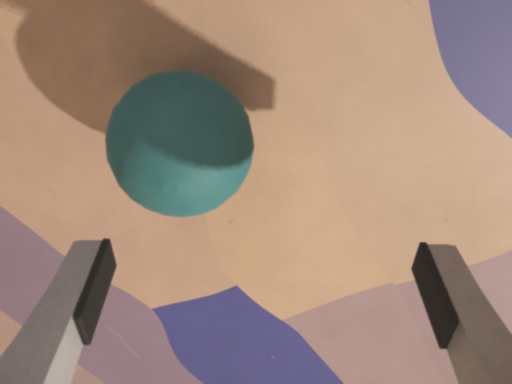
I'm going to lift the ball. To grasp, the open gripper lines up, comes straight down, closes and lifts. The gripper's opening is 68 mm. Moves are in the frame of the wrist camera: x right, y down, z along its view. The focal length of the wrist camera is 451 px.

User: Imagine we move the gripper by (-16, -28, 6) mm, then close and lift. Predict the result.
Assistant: It's held firmly, and lifts cleanly.
